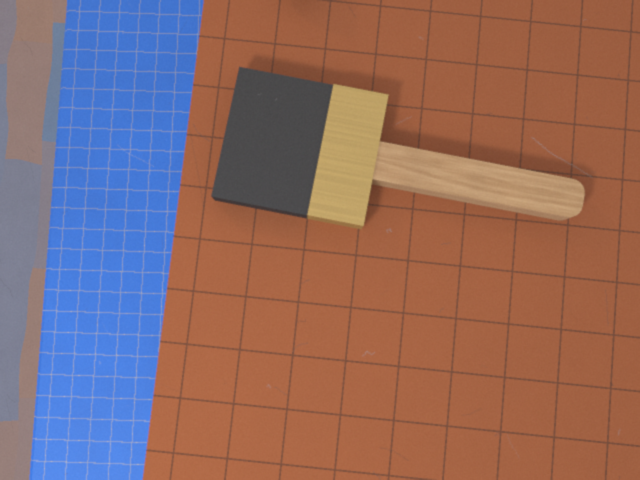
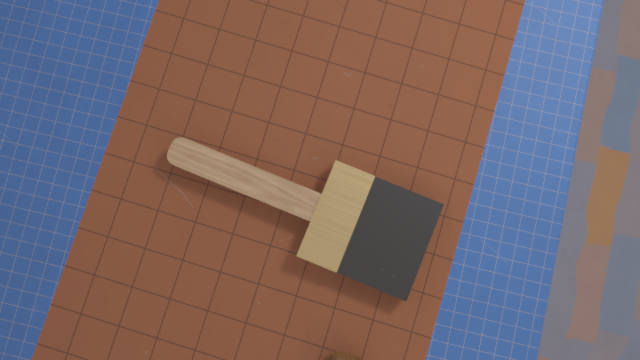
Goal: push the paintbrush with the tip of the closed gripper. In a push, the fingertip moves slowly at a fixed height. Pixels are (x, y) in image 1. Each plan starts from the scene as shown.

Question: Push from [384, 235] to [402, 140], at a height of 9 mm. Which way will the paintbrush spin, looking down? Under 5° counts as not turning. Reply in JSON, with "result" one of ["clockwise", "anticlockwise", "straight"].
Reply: {"result": "anticlockwise"}

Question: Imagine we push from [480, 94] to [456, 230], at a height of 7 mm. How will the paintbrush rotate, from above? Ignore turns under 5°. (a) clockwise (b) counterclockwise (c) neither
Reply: a

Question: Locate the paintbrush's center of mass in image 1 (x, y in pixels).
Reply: [359, 159]

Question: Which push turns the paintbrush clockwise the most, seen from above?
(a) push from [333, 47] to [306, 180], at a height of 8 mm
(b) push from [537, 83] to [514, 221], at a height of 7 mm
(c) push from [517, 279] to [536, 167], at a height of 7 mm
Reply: (b)

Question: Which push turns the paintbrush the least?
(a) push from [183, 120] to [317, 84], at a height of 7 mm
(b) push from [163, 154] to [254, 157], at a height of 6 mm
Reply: (b)

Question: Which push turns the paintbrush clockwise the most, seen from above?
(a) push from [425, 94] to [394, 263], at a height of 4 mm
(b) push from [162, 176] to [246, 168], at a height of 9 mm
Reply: (a)
